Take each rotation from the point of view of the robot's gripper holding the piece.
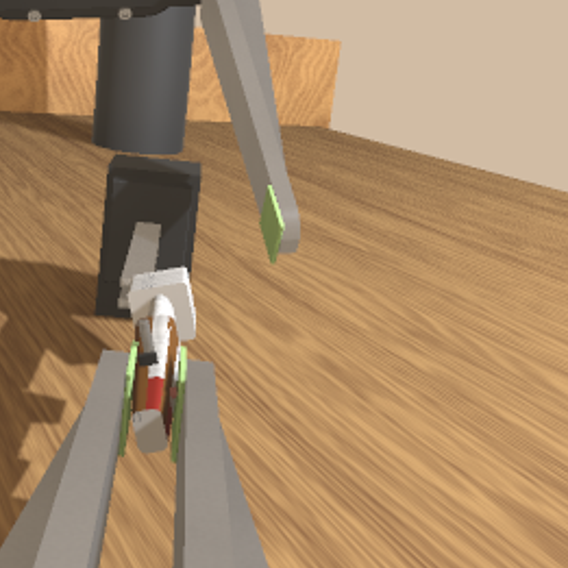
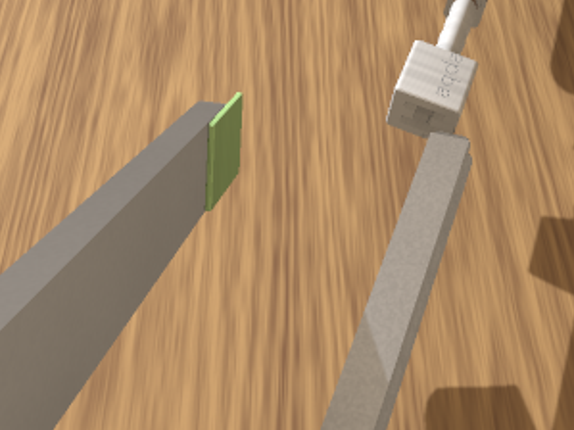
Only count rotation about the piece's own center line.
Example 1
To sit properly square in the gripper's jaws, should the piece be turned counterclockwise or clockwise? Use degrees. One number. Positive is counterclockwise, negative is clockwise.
-17
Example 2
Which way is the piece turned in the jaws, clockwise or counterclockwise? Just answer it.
counterclockwise
